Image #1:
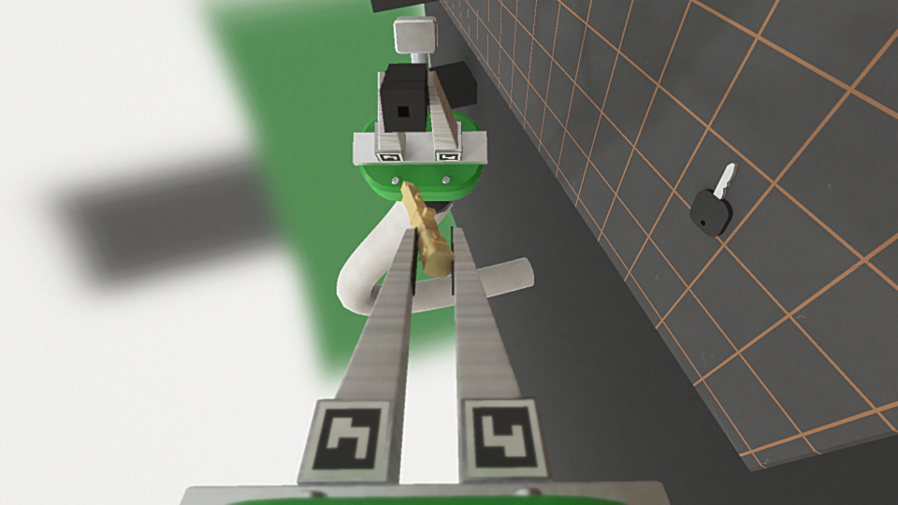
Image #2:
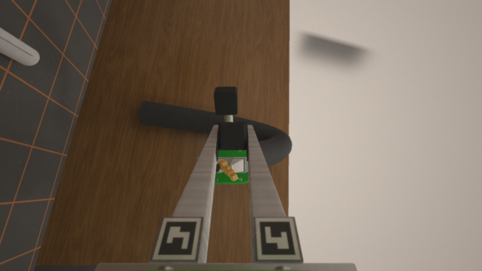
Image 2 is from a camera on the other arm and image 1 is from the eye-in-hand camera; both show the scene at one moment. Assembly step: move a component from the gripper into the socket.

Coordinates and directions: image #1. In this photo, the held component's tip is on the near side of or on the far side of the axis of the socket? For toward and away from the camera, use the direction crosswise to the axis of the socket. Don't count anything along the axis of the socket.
far side

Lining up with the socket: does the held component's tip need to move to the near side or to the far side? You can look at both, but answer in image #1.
near side

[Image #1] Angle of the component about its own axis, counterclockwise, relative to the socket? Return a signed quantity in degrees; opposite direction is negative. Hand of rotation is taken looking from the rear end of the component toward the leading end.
-24

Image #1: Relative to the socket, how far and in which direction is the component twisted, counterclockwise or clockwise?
It's twisted 24° clockwise.

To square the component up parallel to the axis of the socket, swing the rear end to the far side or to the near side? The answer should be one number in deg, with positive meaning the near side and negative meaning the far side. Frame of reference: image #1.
-9

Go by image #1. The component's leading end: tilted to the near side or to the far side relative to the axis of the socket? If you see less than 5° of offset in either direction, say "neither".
far side

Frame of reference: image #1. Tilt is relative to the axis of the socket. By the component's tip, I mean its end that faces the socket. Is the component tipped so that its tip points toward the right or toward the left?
Its tip points toward the left.

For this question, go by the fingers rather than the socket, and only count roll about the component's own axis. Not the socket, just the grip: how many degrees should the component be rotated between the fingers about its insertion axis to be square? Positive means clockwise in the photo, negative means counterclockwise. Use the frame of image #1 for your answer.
-23°

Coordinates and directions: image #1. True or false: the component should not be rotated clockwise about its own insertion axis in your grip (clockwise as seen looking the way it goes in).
True

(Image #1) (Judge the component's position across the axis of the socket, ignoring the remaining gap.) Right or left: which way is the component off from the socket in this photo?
It's off to the right.

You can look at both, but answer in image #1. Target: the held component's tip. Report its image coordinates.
[406, 186]

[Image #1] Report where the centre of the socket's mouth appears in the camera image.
[403, 111]

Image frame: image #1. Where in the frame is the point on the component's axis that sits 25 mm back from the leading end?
[417, 212]

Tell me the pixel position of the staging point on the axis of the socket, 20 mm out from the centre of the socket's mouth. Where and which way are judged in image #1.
[399, 132]

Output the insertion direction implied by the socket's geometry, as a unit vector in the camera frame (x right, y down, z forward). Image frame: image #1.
[-0.01, -0.67, 0.75]

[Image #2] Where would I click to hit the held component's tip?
[235, 177]

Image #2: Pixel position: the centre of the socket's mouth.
[234, 138]

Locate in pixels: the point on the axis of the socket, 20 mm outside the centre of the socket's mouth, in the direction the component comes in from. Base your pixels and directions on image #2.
[234, 140]

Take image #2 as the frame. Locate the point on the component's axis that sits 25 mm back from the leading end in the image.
[228, 171]

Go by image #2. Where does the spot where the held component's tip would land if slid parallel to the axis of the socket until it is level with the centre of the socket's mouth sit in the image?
[235, 178]

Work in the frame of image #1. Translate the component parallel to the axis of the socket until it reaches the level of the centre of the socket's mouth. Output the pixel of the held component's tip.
[407, 178]

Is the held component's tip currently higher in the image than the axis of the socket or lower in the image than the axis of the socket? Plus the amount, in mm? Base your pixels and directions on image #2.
31 mm lower
